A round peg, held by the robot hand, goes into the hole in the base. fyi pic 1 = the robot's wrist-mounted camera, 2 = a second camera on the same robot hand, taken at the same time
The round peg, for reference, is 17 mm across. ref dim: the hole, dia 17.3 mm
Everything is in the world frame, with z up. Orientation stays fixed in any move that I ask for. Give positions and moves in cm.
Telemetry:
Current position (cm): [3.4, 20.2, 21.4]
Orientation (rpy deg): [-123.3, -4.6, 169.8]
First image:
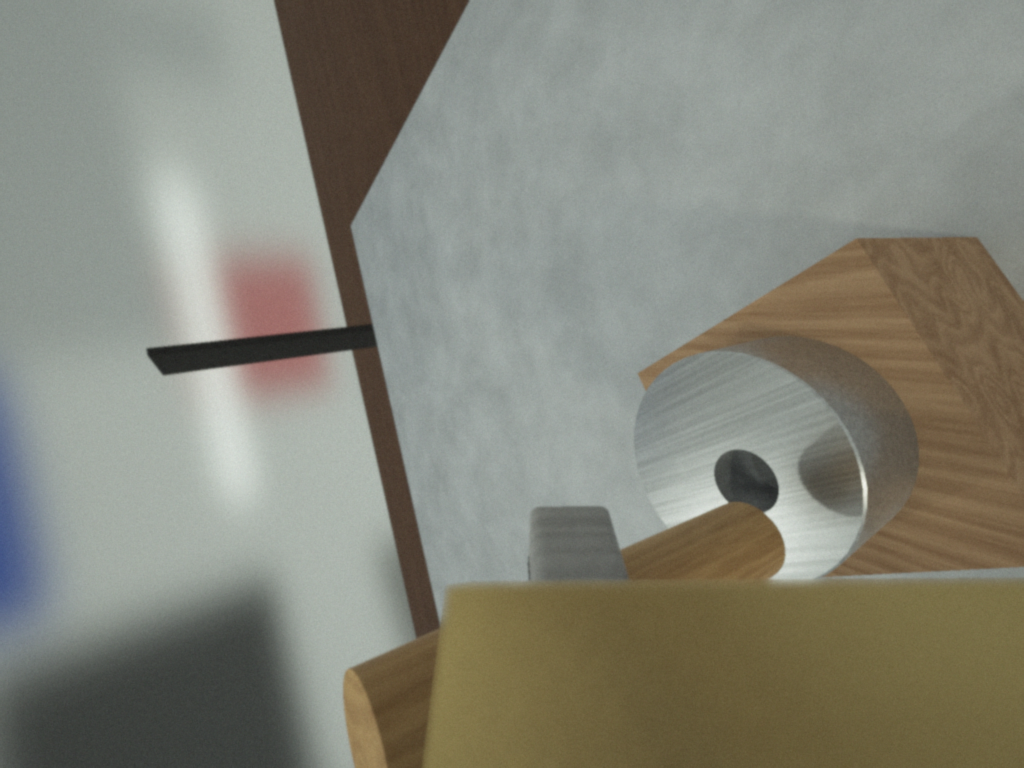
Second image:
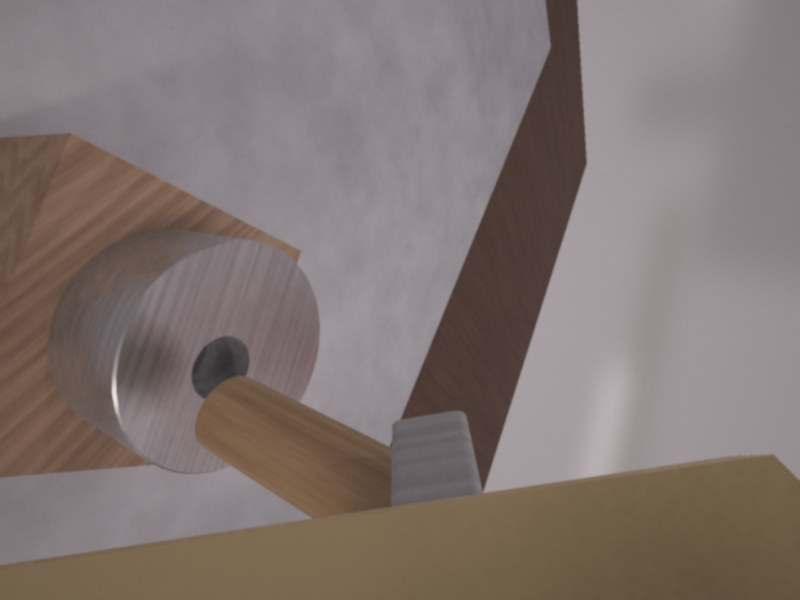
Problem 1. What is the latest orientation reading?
[-123.3, -4.6, 169.8]

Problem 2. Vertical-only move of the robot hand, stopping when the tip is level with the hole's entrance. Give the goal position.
[3.4, 20.2, 19.6]
